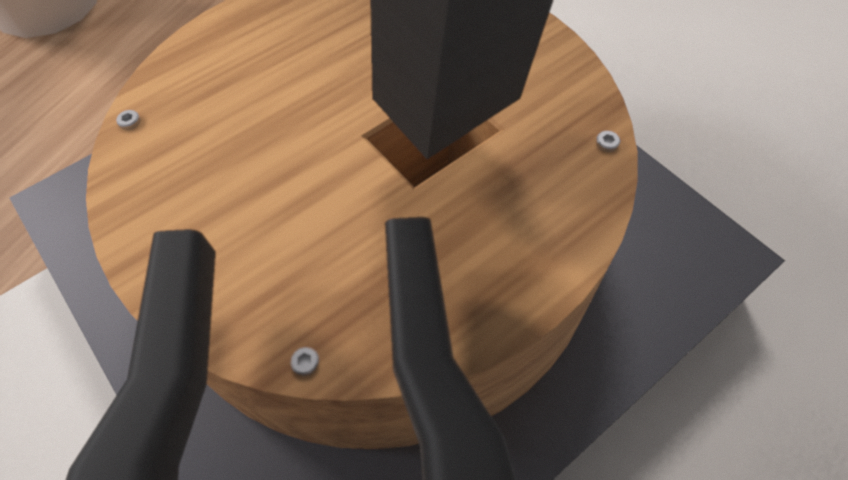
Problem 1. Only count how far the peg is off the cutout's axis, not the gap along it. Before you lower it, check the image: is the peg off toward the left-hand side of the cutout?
No

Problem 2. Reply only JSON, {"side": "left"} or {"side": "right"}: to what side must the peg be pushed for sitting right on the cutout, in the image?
{"side": "left"}

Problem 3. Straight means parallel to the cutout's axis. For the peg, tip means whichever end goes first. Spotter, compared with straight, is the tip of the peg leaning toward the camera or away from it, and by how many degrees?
Away from the camera, 6°

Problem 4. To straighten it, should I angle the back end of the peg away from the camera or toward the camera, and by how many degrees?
Away from the camera, 6 degrees

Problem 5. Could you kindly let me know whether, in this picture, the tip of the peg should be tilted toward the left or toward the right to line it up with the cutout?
The tip should be tilted toward the right.

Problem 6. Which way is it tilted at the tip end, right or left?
left

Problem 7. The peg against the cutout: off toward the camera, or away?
toward the camera

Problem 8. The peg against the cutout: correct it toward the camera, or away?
away
